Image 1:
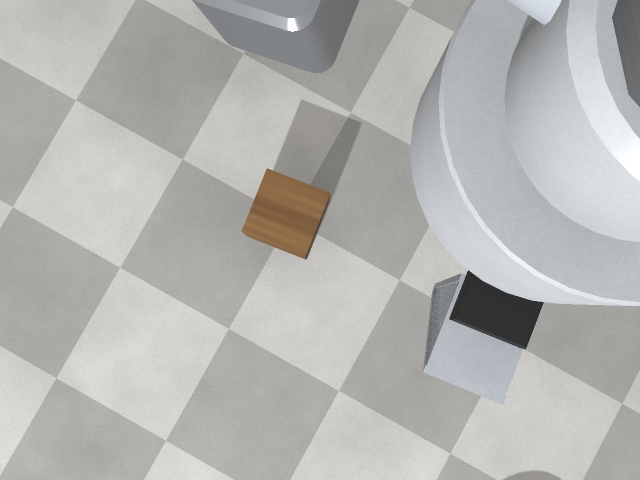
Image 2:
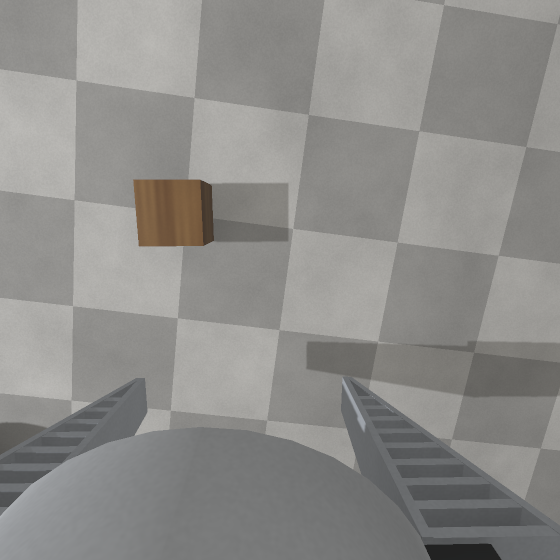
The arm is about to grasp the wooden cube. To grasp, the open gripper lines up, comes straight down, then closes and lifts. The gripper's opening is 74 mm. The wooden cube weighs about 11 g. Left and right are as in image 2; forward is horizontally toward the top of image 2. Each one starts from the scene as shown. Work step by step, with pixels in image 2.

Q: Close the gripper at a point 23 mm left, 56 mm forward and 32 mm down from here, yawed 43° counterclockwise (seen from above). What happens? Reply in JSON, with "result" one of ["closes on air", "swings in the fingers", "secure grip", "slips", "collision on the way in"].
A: Open fingertips: (135, 294) and (256, 179)
Their height above the table: 18 mm
Way in: clear.
The fingers overlap it by 9 mm from their tips.
They meet a corner or a slope.
That's too steep for friction to hold.
Answer: {"result": "slips"}

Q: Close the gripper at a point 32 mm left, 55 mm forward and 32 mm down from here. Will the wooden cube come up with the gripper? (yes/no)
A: Open fingertips: (87, 240) and (258, 241)
Their height above the table: 18 mm
Way in: clear.
The fingers overlap it by 9 mm from their tips.
Width at the pads: 26 mm
Once gripped, the pads press on it head-on.
Weight: about 11 g
Center of mass: (177, 213), 11 mm horizontally from the middle of where it's gripped
The pads can hold that.
Answer: yes

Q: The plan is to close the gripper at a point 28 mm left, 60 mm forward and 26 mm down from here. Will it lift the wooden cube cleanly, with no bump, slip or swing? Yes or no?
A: Open fingertips: (90, 230) and (268, 231)
Their height above the table: 23 mm
Way in: clear.
The fingers overlap it by 3 mm from their tips.
Width at the pads: 26 mm
Once gripped, the pads press on it head-on.
Weight: about 11 g
Center of mass: (177, 213), 8 mm horizontally from the middle of where it's gripped
The pads can hold that.
Answer: Yes

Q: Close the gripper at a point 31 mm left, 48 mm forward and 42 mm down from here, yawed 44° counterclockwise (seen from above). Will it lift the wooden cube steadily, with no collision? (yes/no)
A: Open fingertips: (129, 307) and (238, 198)
Their height above the table: 8 mm
Way in: clear.
The fingers overlap it by 19 mm from their tips.
They meet a corner or a slope.
That's too steep for friction to hold.
Answer: no

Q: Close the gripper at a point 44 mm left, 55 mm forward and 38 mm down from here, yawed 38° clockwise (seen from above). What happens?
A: Open fingertips: (82, 188) and (218, 289)
Their height above the table: 11 mm
Way in: clear.
The fingers overlap it by 15 mm from their tips.
They only catch its edge, so the first finger pushes it aside.
Answer: A finger catches its edge, and pushes it aside.

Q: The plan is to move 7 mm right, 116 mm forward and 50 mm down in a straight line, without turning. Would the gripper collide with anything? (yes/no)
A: Path of the gripper's tip: (244, 394) to (262, 104)
Height above the table: 49 mm to -1 mm
After 58 mm, a finger hits the wooden cube at (157, 230).
Answer: yes

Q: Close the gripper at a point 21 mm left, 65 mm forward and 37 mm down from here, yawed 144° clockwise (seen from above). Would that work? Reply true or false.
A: Open fingertips: (138, 266) and (268, 167)
Their height above the table: 12 mm
Way in: clear.
The fingers overlap it by 14 mm from their tips.
Width at the pads: 33 mm
Once gripped, the pads press on it about 15° from head-on.
Weight: about 11 g
Center of mass: (177, 213), 7 mm horizontally from the middle of where it's gripped
The pads can hold that.
Answer: true

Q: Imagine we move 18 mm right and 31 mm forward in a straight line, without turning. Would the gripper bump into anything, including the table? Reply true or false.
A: Path of the gripper's tip: (244, 394) to (292, 315)
Height above the table: 49 mm to 49 mm
Nothing is in the way.
Answer: false
